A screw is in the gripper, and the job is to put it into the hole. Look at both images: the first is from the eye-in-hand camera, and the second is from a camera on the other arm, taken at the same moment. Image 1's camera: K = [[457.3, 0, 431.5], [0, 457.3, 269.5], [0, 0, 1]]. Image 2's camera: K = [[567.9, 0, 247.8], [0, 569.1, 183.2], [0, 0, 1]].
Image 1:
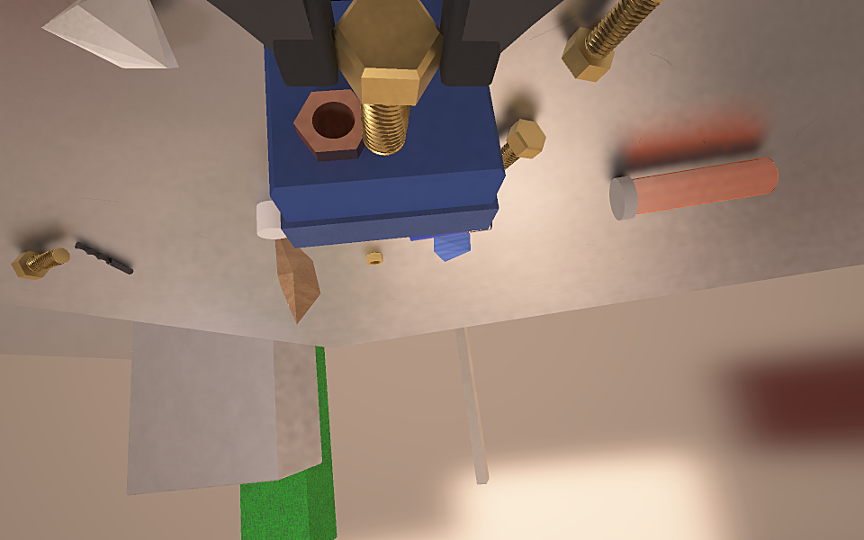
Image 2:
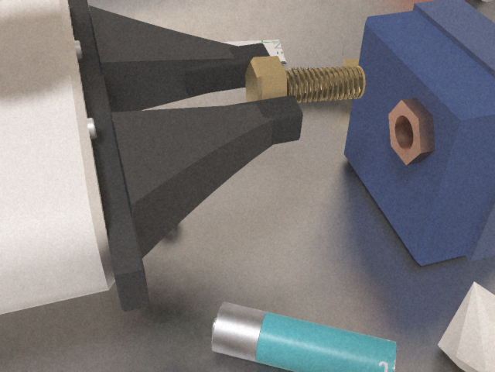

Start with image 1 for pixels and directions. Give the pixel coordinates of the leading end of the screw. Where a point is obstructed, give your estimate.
[383, 136]

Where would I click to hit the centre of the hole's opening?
[333, 120]

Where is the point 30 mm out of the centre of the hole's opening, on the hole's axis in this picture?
[311, 29]

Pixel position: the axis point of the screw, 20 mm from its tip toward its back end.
[386, 82]

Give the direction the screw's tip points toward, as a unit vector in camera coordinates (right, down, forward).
[-0.13, 0.21, 0.97]

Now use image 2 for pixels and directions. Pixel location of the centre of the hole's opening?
[403, 133]

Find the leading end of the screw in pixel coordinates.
[359, 81]

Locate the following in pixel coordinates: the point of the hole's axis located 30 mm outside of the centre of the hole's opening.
[311, 150]

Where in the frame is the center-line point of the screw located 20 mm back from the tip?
[295, 86]

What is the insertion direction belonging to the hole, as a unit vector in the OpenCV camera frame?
[0.96, -0.19, 0.23]

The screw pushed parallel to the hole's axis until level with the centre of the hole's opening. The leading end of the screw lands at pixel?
[393, 76]

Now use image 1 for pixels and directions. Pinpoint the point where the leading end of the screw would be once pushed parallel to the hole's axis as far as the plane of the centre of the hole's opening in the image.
[385, 161]

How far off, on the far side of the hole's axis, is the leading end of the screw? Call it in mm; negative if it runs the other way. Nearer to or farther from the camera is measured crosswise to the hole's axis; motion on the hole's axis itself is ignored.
-13

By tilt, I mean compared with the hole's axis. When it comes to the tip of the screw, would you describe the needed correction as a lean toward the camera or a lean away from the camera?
Toward

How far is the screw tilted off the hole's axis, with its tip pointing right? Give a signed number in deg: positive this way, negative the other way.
-3

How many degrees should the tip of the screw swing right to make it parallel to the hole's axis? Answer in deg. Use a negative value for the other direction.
+3

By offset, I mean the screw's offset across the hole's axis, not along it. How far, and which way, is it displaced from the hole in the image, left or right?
11 mm right

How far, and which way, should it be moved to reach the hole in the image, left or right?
11 mm left
